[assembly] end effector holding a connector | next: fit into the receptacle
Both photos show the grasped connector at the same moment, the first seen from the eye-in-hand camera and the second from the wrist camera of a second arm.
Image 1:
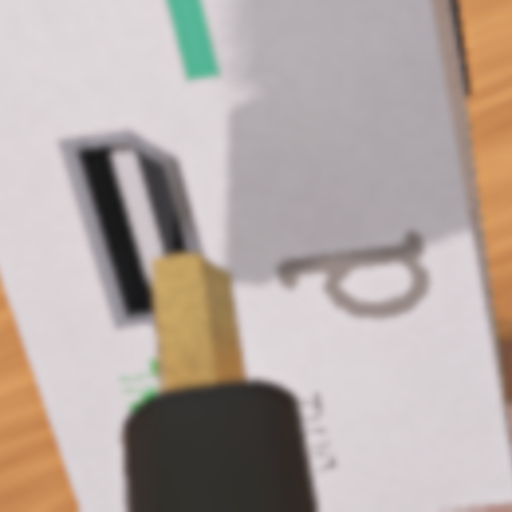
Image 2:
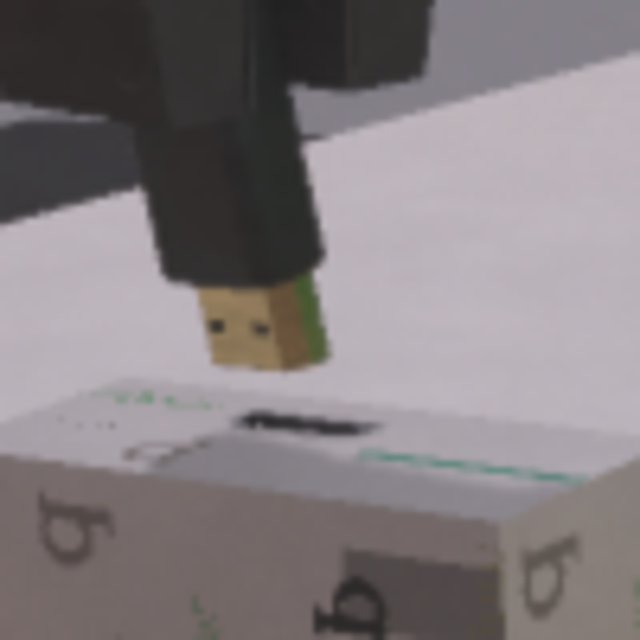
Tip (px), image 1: (193, 332)
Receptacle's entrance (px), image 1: (141, 229)
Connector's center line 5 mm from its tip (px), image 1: (203, 408)
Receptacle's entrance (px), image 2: (300, 425)
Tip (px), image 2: (264, 362)
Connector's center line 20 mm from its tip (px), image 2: (220, 160)
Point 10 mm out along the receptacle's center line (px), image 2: (293, 324)
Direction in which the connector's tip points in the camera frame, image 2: [0.23, 0.93, 0.29]
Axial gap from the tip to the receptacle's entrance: 6.9 mm
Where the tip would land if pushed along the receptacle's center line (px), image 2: (269, 432)
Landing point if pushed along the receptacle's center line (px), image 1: (196, 238)
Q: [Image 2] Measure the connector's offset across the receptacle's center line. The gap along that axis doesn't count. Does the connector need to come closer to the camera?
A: No.
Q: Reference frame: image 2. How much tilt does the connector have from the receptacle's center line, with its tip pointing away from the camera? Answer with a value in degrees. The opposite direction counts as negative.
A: 3
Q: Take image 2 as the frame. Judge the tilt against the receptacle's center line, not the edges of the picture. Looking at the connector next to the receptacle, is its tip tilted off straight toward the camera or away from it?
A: Its tip is tilted off away from the camera.
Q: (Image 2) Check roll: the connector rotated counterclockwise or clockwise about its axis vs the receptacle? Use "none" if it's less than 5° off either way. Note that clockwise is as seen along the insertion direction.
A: Clockwise
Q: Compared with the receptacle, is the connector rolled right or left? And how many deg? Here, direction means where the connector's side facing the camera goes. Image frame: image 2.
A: Left, 10°
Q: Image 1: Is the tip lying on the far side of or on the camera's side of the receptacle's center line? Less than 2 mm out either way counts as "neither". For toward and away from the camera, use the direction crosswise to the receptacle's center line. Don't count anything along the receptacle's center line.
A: neither
